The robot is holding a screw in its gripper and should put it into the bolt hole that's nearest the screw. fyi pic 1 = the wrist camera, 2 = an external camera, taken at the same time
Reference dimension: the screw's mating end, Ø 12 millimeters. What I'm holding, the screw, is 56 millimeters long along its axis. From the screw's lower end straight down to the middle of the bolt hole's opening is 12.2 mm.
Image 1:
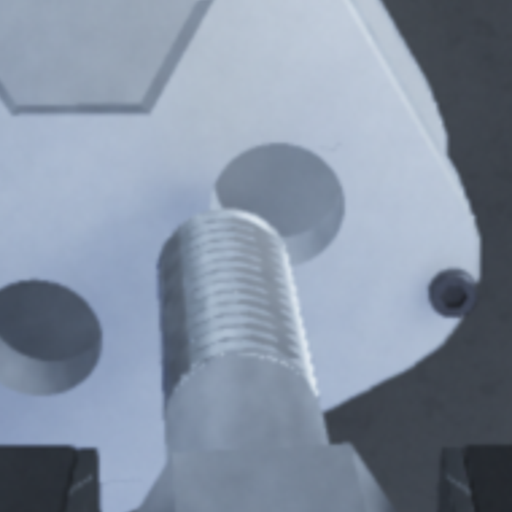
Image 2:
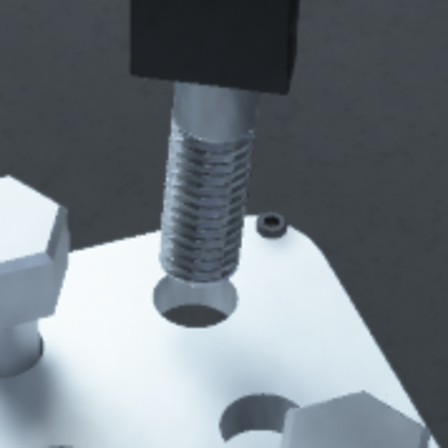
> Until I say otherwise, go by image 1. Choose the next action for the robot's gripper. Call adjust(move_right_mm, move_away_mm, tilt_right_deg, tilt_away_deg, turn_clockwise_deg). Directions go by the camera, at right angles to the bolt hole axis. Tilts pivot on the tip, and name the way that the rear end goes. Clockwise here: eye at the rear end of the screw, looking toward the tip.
adjust(4.9, -1.2, -5, -3, 0)
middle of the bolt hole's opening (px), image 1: [277, 206]
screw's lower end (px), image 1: [222, 266]
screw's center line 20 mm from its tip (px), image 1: [237, 379]
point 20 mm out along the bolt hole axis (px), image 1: [279, 292]
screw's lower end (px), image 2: [198, 262]
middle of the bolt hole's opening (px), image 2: [195, 297]
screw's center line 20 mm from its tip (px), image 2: [210, 153]
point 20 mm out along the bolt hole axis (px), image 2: [198, 199]
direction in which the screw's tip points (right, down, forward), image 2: [-0.06, 0.77, 0.64]
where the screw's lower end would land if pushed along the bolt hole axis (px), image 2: [196, 321]
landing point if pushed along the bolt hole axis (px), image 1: [226, 216]
